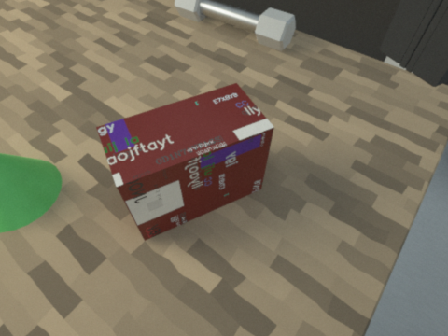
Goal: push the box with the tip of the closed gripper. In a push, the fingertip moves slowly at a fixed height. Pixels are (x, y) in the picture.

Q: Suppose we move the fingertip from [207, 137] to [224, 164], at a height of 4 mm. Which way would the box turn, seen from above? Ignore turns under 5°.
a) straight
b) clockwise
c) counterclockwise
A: b
